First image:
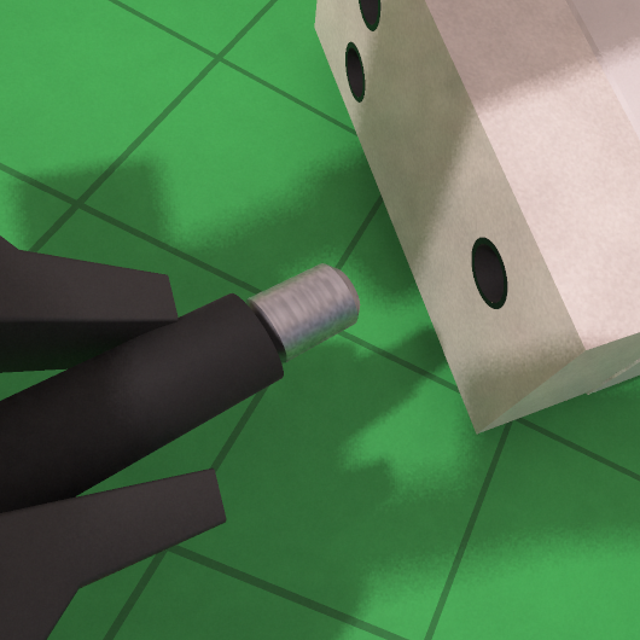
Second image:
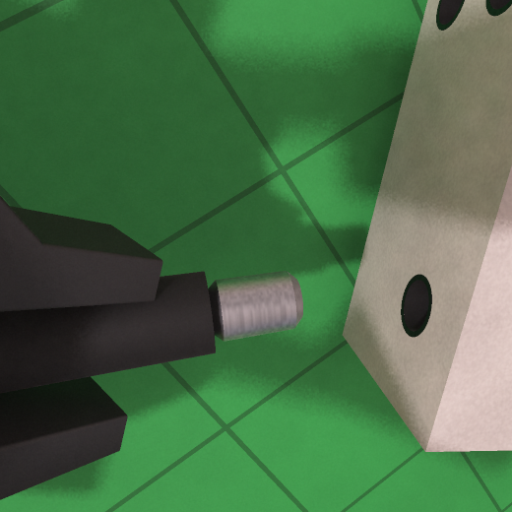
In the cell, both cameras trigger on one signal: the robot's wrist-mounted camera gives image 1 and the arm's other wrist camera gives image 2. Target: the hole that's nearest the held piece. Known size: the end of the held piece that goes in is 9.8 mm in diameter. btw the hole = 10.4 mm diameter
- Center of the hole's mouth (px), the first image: x=488, y=273
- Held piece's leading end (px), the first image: x=345, y=290
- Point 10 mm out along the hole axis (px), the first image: x=435, y=286
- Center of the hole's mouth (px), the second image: x=415, y=305
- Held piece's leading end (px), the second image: x=298, y=298
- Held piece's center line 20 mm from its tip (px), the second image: x=167, y=318
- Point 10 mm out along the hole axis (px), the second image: x=370, y=299
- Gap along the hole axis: 25.7 mm
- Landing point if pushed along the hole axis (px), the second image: x=429, y=314
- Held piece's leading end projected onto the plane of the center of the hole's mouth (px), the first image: x=499, y=255
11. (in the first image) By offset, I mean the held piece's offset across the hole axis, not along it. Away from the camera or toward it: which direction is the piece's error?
Toward the camera.
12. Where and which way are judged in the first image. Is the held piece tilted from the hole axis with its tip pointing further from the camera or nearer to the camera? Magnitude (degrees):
8° further
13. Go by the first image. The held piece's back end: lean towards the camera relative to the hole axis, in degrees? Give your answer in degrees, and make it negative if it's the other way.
8
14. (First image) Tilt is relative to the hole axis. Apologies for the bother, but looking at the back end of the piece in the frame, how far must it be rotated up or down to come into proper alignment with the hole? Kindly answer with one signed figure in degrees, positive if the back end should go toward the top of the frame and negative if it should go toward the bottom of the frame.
+14°
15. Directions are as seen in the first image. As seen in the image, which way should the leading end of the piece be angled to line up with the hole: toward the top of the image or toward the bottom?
bottom
